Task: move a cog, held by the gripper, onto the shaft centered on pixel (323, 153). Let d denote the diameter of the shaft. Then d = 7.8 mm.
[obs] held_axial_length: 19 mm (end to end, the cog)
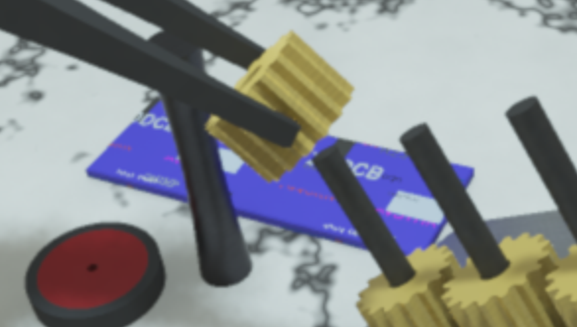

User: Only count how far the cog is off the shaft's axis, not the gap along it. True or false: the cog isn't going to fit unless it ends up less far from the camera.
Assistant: False
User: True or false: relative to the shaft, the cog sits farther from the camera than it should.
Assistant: False
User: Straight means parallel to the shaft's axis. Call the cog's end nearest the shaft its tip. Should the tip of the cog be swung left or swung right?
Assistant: It should be swung left.
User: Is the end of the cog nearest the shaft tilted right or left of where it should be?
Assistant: right
